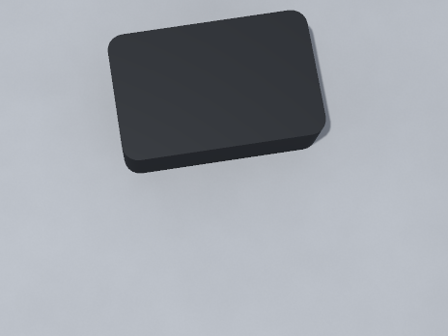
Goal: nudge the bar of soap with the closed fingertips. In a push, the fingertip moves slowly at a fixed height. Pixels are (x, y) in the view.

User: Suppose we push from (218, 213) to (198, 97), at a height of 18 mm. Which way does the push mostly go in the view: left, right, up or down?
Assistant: up

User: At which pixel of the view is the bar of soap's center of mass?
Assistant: (214, 92)

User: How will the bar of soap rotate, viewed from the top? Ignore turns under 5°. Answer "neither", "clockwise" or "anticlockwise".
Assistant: clockwise
